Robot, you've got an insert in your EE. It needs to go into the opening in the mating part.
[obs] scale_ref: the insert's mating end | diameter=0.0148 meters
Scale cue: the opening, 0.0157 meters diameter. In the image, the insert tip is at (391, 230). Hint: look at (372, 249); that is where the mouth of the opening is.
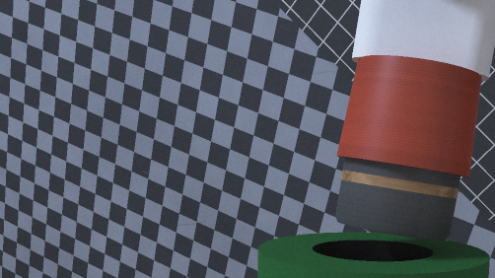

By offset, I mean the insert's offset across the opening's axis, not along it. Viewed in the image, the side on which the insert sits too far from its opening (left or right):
Right

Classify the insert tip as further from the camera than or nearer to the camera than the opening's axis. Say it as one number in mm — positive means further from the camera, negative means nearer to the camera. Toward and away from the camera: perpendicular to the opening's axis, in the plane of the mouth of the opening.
0

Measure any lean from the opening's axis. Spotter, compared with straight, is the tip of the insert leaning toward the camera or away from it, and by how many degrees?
Toward the camera, 4.2°

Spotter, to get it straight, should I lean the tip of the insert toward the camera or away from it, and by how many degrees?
Away from the camera, 4.2°
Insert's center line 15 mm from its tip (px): (411, 113)
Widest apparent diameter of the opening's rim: 121 px
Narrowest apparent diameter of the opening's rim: 21 px
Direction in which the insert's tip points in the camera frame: [-0.16, 0.98, 0.11]
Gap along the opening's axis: 3 mm
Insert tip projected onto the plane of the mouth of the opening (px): (390, 250)
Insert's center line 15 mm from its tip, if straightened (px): (396, 111)
